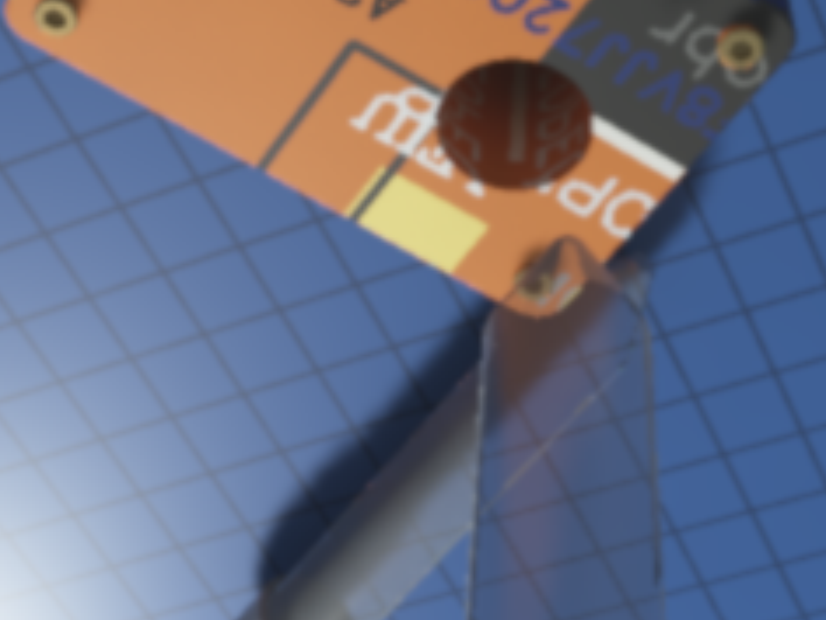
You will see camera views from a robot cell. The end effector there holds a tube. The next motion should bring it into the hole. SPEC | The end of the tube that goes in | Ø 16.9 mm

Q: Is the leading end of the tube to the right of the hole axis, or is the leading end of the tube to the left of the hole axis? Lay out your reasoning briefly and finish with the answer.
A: Leading end at (567, 250), hole at (514, 126)
Gap along the axis ≈ 13.8 mm
Pushed straight in, it lands at (568, 177)
Its miss has a component of 55.4 px to the right
Scale that way ≈ 8.82 px/mm
Offset = 55.4 / 8.82 = 6.3 mm
So: right
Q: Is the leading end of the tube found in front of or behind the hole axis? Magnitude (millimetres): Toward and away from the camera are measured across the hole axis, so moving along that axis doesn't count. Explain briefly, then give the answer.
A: Leading end at (567, 250), hole at (514, 126)
Gap along the axis ≈ 13.8 mm
Pushed straight in, it lands at (568, 177)
Its miss has a component of 49.1 px away from the viewer
Scale that way ≈ 7.28 px/mm
Offset = 49.1 / 7.28 = 6.7 mm
So: 6.7 mm behind
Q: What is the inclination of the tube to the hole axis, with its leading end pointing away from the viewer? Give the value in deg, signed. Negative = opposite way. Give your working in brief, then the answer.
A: If it were straight, the tube would be seen about 37° from end-on
It's seen about 37° from end-on
Its tail end leans 37 - 37 = 0°
So: 0
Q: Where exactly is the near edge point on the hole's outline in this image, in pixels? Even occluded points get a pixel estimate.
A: (515, 58)
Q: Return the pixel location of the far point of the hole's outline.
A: (513, 190)
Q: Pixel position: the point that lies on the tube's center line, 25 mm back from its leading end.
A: (566, 409)
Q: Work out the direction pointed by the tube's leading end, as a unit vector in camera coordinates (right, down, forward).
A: [0.06, -0.52, 0.85]
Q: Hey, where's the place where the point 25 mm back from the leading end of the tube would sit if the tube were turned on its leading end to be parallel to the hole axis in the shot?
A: (566, 409)
